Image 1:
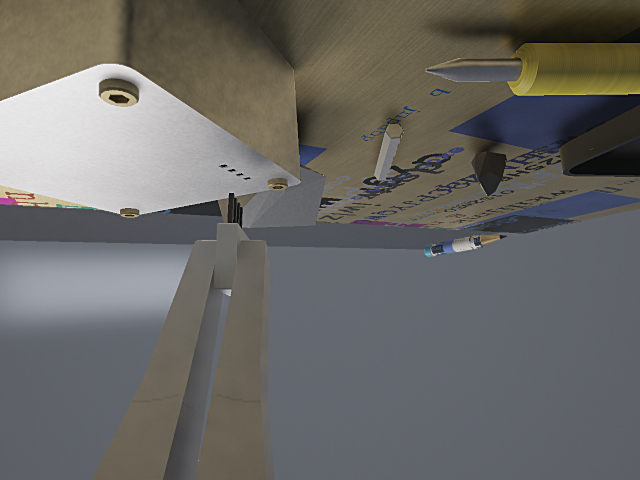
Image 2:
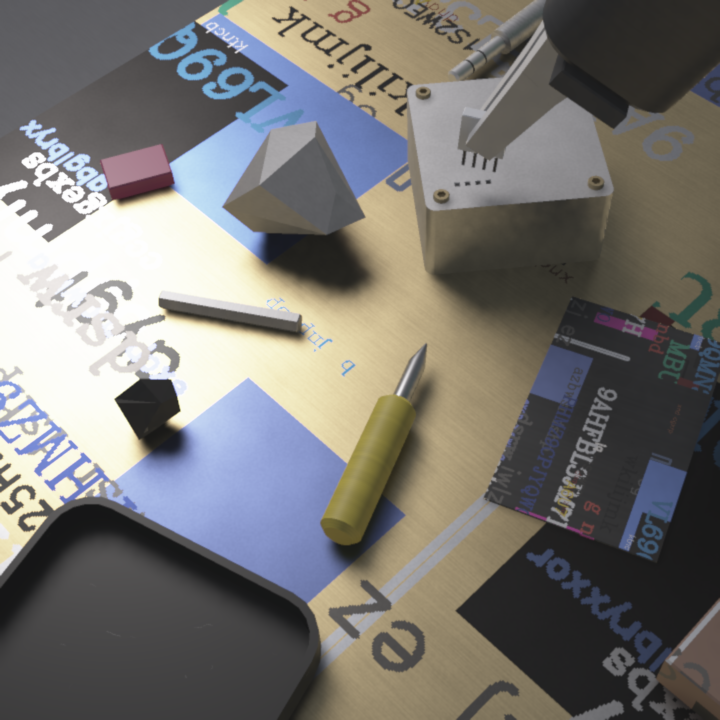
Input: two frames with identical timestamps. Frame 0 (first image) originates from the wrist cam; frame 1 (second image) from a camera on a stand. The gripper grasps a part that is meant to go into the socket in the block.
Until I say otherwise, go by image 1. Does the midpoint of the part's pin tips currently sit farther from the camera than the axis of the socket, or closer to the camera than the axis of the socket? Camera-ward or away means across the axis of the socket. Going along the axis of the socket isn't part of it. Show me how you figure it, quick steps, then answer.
Image 1: tip at x=236, y=201, socket at x=236, y=172
Image 2: tip at x=478, y=167, socket at x=472, y=183
Let g be the gap along the axis, d the offset away from image 1's camera, and s the offset to the right in image 1
s ≈ -0.2 mm
In image 1 it looks 6.6 mm out along the axis: 0.94 g + 0.34 d = 6.6
In image 2 it looks 1.5 mm across the axis (right is positive): -0.93 d - 0.36 s = 1.5
Solving: g = 7.6 mm, d = -1.5 mm
Answer: closer
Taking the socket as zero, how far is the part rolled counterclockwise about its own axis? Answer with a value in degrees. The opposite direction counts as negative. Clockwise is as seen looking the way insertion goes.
-21
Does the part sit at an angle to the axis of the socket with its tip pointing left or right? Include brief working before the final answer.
Tip at x=236, y=201
10 mm back along its center line: x=234, y=242
If it were straight, that would be at x=237, y=242
The difference has a component of 3.4 px left
At about 4.4 px/mm, that's 3.4 / 4.4 = 0.8 mm
Its rear end leans asin(0.8 / 10) = 5° that way, so its tip points right
Answer: right
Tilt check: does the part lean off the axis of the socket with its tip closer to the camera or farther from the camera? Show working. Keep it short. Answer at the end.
If it were straight, the part would be seen about 74° from end-on
It's seen about 72° from end-on
Its rear end leans 74 - 72 = 2° closer to the camera, so its tip points farther from the camera
Answer: farther
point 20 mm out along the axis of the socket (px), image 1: x=239, y=253
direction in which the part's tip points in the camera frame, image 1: [0.00, -0.97, 0.23]
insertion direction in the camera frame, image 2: [0.03, 0.59, 0.81]
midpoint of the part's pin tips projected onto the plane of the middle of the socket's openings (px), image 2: x=477, y=184
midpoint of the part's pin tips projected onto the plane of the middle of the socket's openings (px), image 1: x=235, y=170
